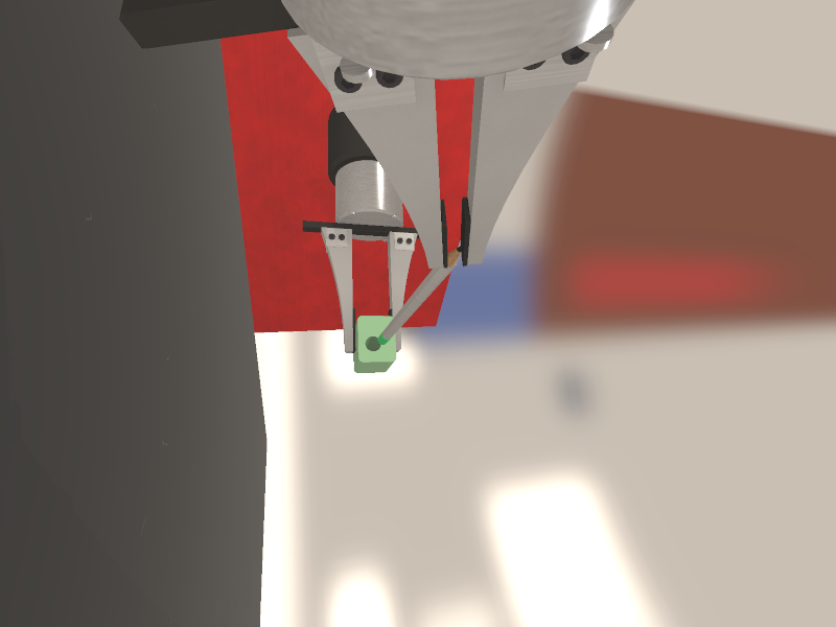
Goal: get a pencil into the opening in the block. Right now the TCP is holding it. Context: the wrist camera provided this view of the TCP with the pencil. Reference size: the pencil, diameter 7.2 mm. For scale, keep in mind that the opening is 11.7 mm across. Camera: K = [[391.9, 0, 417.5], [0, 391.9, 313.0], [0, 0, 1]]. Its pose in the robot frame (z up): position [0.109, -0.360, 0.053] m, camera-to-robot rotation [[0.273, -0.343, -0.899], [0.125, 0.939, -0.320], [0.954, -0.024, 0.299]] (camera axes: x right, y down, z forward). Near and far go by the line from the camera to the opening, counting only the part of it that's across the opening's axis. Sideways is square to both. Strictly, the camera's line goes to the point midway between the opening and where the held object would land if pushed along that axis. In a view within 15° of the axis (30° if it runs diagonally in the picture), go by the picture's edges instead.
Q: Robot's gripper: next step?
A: Swing the pencil's rear end 4.2° left and 2.5° closer to the camera, pivoting on its leading end. Move the pencil 5 mm left. Then guide it straight in.
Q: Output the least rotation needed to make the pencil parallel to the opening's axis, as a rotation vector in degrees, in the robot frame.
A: [0, 5, 0]
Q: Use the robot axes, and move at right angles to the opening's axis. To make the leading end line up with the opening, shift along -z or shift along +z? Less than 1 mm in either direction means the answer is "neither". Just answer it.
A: -z
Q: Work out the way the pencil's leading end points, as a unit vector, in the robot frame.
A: [-1.00, 0.00, -0.05]
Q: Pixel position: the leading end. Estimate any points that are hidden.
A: (382, 340)
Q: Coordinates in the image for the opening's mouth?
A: (373, 343)
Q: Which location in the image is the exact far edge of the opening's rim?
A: (376, 337)
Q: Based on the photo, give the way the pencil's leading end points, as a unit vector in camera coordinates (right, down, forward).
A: [-0.32, 0.34, 0.88]
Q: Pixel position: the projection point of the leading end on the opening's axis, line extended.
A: (376, 337)
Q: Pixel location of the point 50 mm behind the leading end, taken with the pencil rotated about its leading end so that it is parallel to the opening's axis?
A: (395, 316)
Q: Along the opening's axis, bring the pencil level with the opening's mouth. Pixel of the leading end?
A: (378, 346)
